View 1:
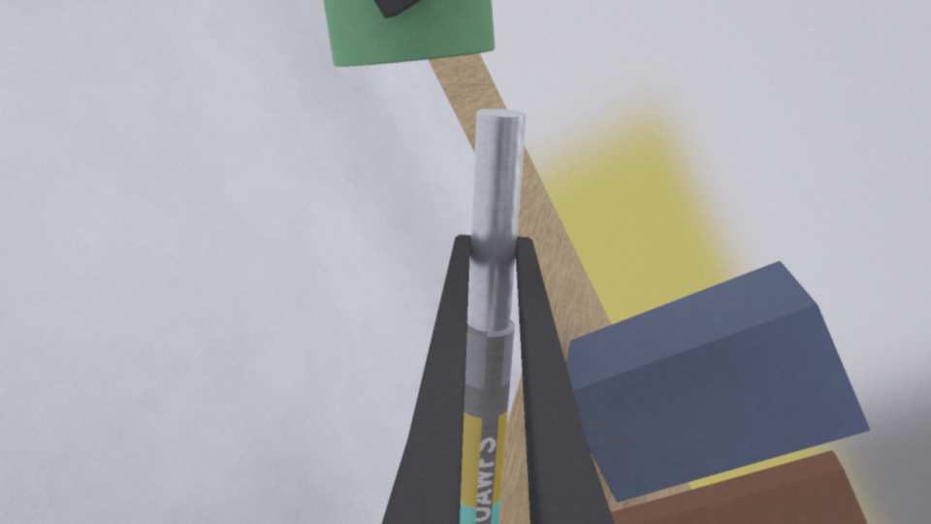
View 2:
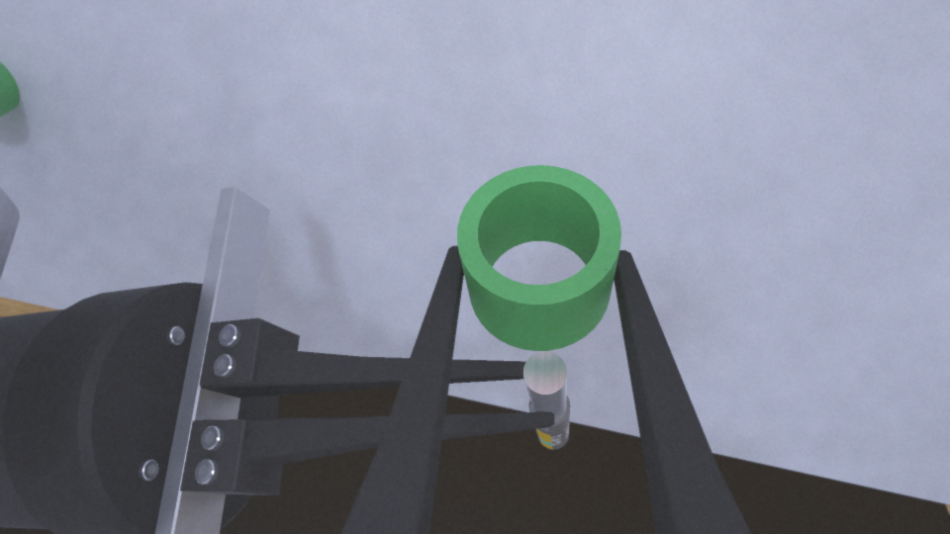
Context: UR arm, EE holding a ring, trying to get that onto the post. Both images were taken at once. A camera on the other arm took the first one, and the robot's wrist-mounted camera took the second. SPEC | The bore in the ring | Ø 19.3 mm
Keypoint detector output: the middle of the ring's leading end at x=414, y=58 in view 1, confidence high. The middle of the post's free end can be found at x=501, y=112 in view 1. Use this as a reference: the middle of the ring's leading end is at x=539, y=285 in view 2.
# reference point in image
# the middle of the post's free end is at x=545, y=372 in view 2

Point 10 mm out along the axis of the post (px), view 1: x=505, y=49
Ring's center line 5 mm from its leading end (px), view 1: x=411, y=25
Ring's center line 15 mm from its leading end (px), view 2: x=538, y=244
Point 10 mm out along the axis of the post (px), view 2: x=543, y=361
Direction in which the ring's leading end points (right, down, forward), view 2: [0.09, 0.48, 0.87]
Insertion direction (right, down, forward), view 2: [0.13, 0.35, 0.93]
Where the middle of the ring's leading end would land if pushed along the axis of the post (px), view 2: x=540, y=299
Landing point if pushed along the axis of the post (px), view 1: x=414, y=109
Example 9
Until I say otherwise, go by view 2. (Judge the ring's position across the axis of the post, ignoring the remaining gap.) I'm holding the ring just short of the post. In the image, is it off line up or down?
up
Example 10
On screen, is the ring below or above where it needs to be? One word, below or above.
above
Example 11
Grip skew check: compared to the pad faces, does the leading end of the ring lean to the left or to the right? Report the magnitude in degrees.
Right, 3°
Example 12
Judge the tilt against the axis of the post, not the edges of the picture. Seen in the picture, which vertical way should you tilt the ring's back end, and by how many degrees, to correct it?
Down, 8°
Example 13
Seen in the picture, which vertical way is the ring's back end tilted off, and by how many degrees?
Up, 8°
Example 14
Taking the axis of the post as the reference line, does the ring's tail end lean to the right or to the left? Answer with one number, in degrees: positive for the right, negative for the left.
2
